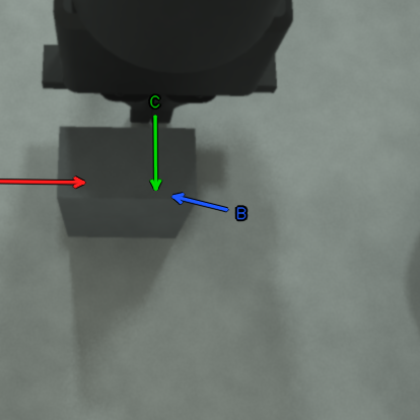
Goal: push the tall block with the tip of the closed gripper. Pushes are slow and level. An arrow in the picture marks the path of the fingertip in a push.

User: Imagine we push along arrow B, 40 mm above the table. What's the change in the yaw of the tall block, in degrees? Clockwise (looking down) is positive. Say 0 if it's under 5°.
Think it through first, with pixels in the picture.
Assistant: The push goes from (226, 209) to (173, 196).
In the picture, it goes mostly left.
The center of mass is at (124, 188).
The push's line passes through the center of mass.
Pushing left, through the center of mass, slides it with almost no turn.
Answer: 0
